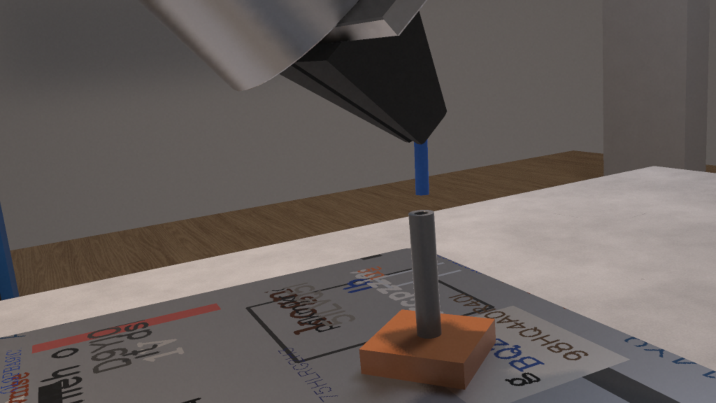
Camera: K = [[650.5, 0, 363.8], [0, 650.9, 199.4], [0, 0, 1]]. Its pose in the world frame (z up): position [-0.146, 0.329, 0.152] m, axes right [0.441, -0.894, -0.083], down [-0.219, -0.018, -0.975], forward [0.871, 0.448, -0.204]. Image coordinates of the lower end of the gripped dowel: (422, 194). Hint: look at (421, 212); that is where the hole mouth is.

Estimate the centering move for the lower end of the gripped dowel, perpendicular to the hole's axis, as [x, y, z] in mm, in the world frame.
[11.0, 5.4, 0.0]
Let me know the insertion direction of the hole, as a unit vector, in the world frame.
[0.00, 0.00, -1.00]
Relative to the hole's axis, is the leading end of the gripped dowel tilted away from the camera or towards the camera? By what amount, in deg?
Towards, 3°
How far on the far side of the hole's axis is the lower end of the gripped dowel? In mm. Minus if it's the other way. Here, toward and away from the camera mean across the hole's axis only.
-12.2
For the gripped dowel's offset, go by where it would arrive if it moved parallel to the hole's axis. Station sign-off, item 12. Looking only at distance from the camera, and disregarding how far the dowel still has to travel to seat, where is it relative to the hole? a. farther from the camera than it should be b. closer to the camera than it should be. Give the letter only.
b
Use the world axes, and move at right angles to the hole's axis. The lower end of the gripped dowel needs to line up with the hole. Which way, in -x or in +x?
+x
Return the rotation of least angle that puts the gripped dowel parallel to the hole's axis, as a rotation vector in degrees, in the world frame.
[-1, -3, 0]
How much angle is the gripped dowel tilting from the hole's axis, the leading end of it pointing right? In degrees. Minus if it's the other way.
-2
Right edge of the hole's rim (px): (428, 212)
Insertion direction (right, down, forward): [0.08, 0.98, 0.20]
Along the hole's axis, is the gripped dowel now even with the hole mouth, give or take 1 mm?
No
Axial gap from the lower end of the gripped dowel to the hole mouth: 9.5 mm
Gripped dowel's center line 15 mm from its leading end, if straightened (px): (419, 151)
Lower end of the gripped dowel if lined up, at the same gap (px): (419, 187)
